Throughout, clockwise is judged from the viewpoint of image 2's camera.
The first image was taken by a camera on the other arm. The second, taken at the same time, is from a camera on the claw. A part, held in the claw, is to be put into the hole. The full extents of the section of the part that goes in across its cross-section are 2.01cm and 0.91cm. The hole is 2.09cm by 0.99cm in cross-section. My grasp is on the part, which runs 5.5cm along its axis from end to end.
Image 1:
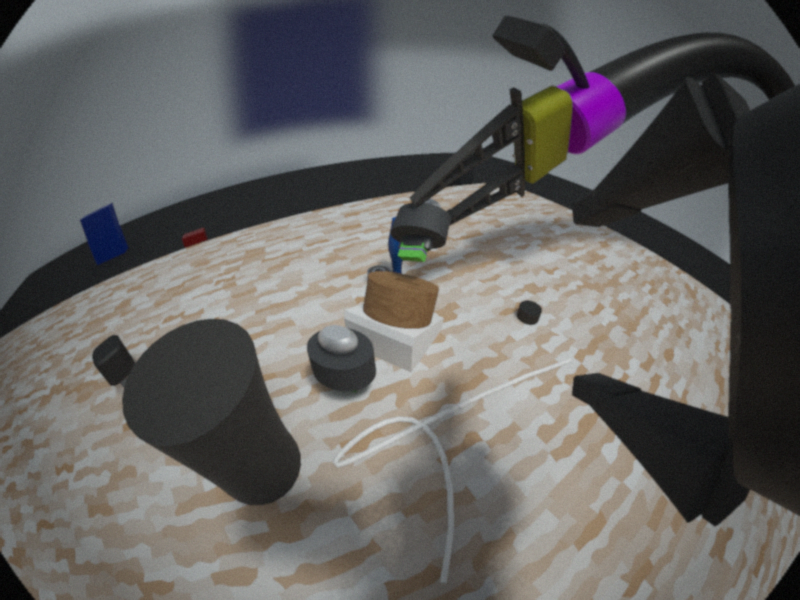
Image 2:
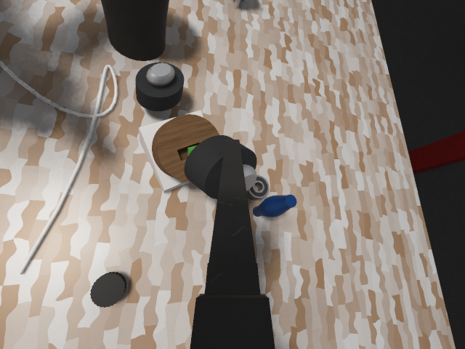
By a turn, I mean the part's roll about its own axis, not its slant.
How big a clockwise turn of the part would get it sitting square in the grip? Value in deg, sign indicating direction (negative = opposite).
-8
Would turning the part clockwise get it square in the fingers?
No
